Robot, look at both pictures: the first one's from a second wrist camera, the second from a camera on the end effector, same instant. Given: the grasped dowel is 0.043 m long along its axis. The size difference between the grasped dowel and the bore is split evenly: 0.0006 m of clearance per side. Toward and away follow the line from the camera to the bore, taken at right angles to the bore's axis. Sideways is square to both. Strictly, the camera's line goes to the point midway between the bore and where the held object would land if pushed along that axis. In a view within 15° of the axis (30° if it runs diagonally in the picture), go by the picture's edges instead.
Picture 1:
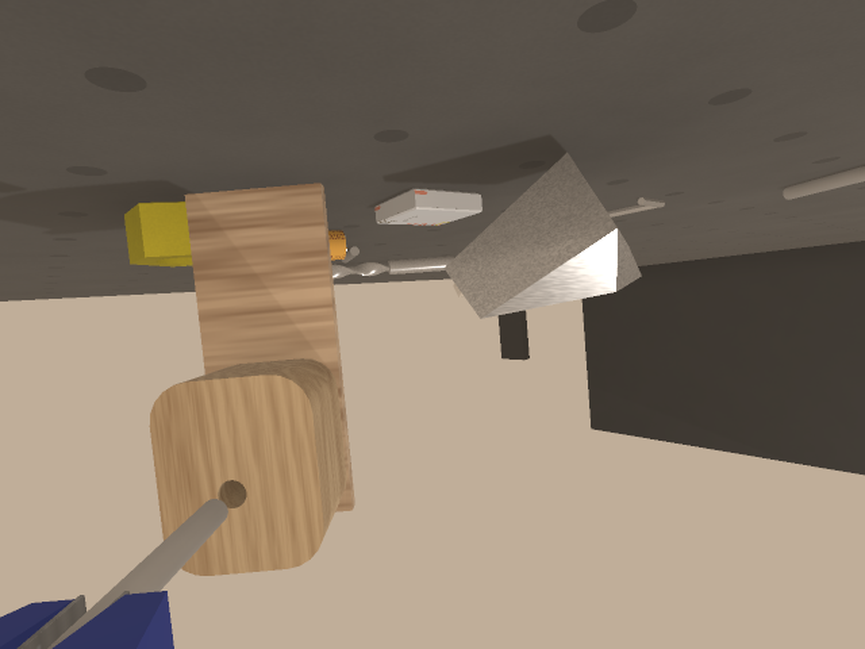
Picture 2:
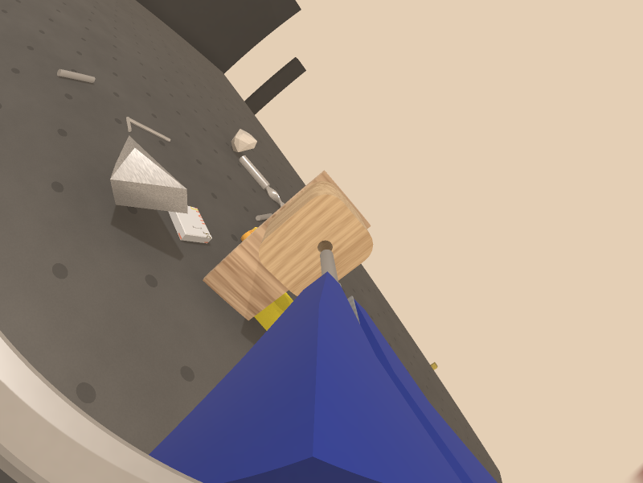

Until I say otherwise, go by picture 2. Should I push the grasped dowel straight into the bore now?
Yes. It's lined up and straight, so push it straight in.
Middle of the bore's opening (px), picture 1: (232,494)
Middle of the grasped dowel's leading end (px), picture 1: (215,511)
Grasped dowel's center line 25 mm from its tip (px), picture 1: (147,579)
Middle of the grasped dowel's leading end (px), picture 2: (326,255)
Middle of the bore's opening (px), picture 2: (325,247)
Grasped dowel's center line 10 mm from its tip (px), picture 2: (328,265)
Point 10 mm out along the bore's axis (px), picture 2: (326,256)
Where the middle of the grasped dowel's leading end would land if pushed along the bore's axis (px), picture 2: (325,247)
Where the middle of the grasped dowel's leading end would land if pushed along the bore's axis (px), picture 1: (231,494)
